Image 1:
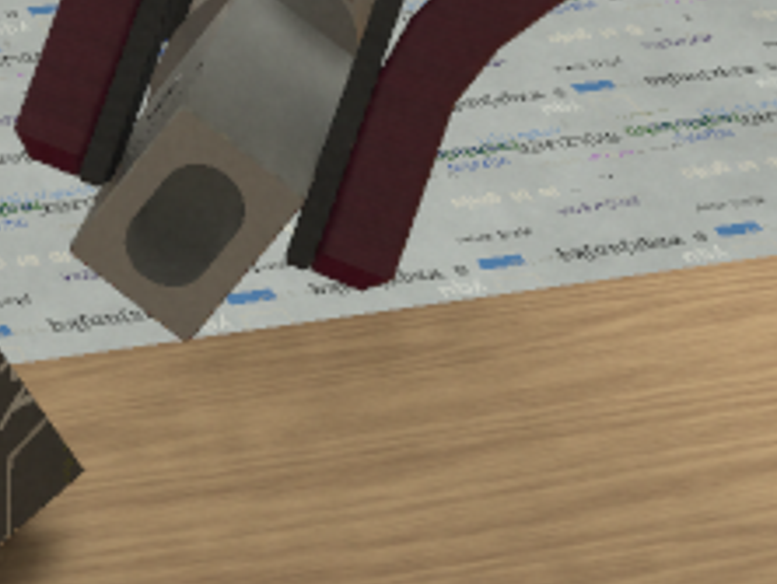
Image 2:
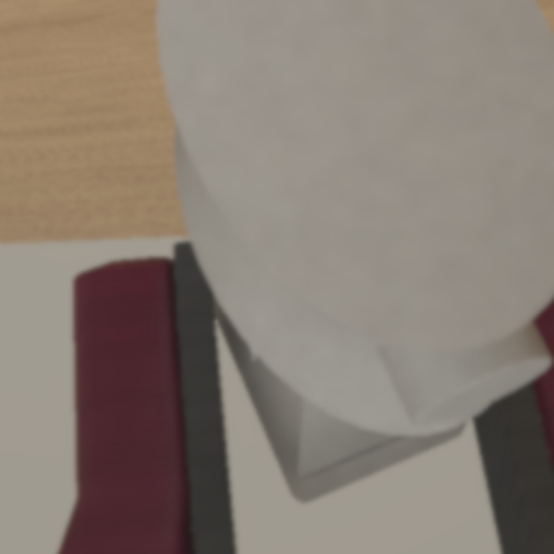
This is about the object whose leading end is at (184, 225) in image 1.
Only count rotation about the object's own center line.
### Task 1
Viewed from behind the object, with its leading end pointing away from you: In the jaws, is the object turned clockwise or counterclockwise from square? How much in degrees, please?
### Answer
counterclockwise, 18°

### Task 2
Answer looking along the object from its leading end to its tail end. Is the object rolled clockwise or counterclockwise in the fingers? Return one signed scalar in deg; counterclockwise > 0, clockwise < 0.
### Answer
-18

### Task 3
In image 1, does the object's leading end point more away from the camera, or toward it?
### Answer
toward

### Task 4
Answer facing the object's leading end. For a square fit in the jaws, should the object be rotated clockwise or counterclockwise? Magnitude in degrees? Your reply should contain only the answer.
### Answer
counterclockwise, 18°

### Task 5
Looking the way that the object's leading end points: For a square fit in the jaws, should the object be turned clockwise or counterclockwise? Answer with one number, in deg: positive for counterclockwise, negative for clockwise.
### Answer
-18
